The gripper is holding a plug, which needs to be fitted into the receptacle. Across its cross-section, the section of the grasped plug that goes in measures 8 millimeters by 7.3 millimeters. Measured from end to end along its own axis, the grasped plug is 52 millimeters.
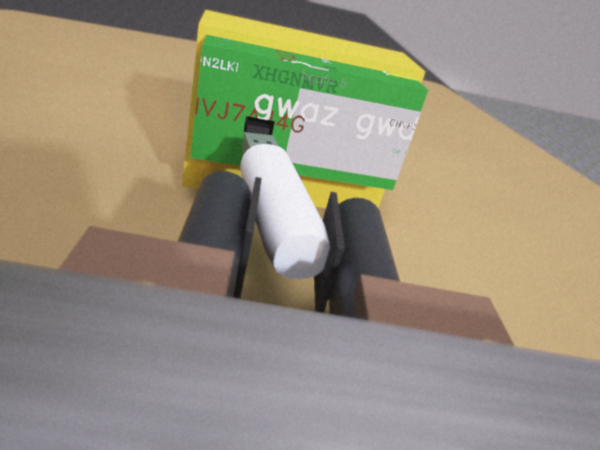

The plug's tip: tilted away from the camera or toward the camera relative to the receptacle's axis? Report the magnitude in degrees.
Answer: toward, 1.6 degrees
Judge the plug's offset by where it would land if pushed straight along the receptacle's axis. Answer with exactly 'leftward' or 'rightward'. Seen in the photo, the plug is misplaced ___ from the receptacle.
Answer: leftward
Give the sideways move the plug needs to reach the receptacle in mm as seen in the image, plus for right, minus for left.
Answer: +0.6 mm
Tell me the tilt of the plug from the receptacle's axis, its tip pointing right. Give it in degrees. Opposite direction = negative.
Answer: -8.9
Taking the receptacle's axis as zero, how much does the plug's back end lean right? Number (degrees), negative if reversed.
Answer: 8.9
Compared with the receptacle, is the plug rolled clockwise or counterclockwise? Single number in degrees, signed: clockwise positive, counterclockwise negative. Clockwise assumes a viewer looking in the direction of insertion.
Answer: 0.0
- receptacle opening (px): [258, 131]
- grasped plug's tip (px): [256, 146]
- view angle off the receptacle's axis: 20.7 degrees
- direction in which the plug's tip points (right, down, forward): [-0.24, -0.53, 0.81]
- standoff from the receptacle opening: 11.0 mm
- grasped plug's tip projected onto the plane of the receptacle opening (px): [256, 131]
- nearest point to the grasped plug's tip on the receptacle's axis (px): [258, 145]
